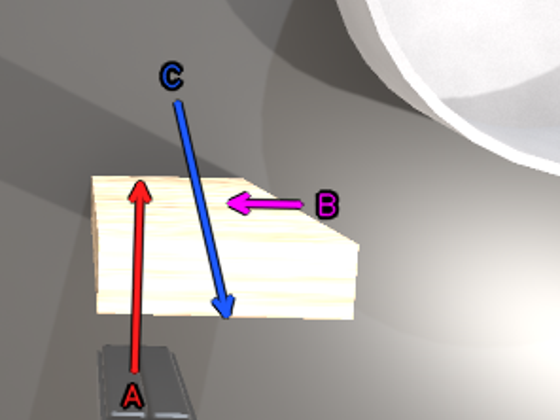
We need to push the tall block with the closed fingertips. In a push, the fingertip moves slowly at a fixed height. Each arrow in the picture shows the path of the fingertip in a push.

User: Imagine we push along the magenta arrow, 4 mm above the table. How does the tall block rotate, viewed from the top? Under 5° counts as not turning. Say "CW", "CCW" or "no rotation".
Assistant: no rotation
